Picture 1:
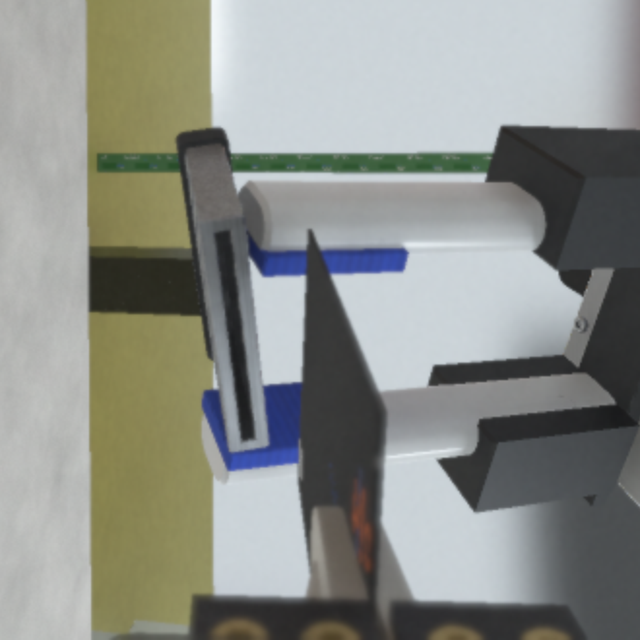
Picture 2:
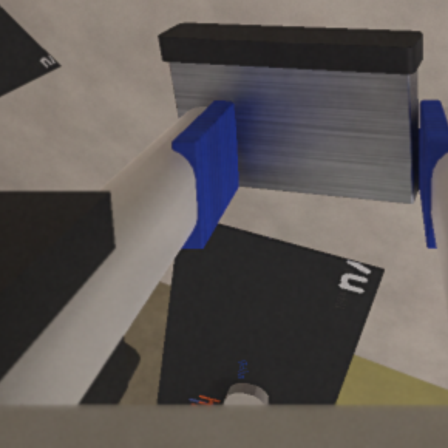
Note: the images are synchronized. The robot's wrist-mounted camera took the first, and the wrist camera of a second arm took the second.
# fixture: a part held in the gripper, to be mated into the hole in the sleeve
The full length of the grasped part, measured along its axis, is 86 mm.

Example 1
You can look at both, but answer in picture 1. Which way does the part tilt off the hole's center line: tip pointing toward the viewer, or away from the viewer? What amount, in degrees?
20 deg away
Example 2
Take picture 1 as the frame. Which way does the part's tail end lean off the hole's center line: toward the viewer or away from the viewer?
toward
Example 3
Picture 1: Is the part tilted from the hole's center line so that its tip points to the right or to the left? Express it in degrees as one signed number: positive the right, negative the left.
3
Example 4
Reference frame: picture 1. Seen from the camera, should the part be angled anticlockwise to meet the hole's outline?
Yes
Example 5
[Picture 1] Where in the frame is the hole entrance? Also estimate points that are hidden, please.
(236, 343)
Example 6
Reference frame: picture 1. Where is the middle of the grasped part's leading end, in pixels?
(304, 357)
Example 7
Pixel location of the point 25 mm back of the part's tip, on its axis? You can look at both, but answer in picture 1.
(315, 408)
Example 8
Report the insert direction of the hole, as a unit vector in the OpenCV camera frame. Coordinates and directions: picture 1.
[-0.14, -0.43, 0.89]
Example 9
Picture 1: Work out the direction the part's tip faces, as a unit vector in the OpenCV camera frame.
[0.00, -0.14, 0.99]
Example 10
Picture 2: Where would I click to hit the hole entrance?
(302, 184)
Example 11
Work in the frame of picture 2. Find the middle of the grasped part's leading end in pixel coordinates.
(283, 241)
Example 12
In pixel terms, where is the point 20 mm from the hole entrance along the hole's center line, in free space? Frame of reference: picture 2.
(308, 246)
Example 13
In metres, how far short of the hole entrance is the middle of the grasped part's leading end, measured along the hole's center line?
0.0093 m
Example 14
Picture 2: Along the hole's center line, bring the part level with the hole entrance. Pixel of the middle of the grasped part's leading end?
(279, 210)
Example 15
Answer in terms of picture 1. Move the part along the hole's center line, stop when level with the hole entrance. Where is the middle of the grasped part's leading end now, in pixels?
(295, 329)
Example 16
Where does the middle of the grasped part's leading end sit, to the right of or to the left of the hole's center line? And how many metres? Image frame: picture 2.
0.0066 m left
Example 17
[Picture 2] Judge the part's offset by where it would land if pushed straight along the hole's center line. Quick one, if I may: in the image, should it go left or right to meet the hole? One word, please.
right
